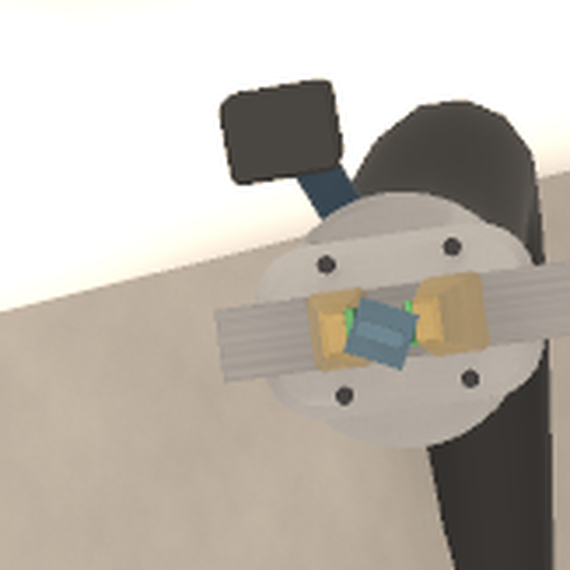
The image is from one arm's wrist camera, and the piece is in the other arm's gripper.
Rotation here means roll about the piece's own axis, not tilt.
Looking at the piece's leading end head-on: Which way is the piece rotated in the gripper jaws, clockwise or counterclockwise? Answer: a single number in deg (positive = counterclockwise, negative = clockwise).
-26
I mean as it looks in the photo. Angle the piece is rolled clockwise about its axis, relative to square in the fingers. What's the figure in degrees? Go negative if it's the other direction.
26
